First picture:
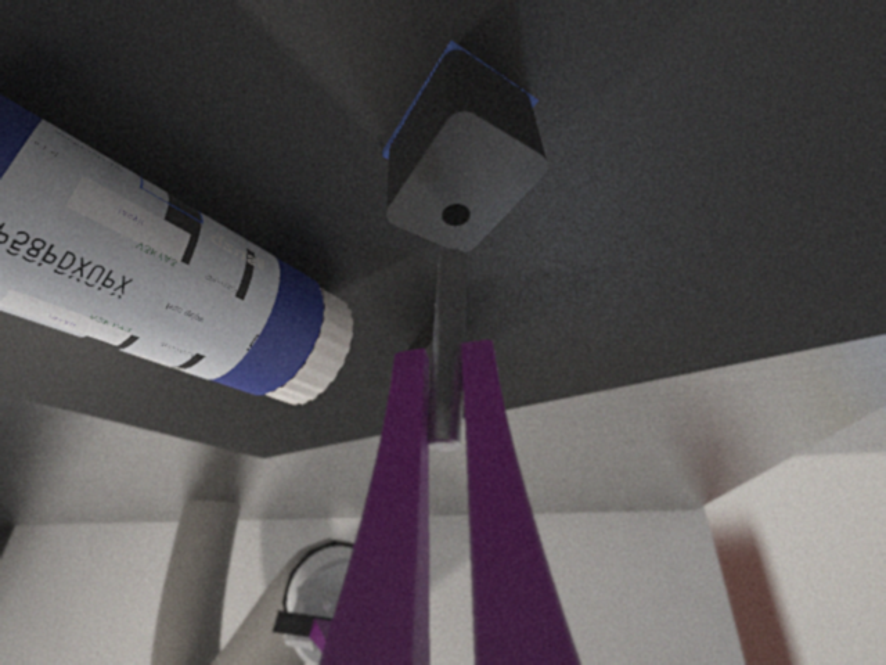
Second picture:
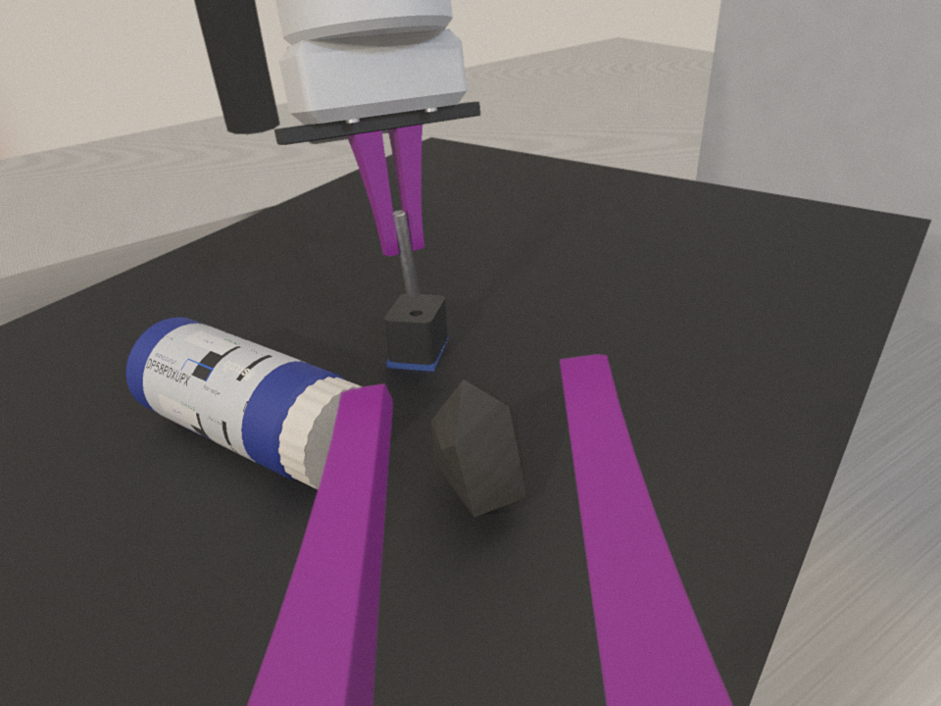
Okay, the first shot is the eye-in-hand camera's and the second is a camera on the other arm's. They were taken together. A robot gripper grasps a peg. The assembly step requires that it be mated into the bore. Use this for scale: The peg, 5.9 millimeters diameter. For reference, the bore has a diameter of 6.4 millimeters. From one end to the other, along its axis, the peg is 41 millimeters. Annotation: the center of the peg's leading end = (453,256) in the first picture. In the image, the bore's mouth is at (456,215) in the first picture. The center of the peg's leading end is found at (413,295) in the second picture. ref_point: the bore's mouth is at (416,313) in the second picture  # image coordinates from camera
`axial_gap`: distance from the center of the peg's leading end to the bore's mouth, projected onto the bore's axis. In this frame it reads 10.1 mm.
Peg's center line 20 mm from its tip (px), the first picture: (449,339)
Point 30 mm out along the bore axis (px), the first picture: (465,329)
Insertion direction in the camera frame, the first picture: [-0.04, -0.83, 0.55]
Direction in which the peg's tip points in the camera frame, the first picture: [0.05, -0.86, 0.51]
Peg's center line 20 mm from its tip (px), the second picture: (406,256)
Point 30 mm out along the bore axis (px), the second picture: (410,252)
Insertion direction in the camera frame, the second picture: [0.04, 0.87, 0.50]
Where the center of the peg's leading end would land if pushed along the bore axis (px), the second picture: (415,315)
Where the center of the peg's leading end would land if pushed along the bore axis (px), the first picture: (450,222)
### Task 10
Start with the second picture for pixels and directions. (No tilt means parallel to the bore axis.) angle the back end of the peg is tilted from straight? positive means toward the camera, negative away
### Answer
+4.1°
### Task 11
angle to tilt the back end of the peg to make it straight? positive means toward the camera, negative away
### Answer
-4.1°
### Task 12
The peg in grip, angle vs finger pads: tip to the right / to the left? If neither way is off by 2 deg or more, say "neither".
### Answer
Right
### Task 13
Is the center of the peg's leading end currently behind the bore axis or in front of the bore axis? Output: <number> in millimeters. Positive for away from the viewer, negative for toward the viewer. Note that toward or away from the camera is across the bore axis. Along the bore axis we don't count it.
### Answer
-2.3
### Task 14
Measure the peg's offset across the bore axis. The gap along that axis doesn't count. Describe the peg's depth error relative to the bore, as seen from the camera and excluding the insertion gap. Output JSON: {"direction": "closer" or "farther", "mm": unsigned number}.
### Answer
{"direction": "closer", "mm": 2.3}
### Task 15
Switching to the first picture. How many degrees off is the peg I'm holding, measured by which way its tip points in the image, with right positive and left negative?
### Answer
5.5°
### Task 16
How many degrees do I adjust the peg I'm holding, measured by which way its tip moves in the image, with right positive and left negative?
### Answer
-5.5°
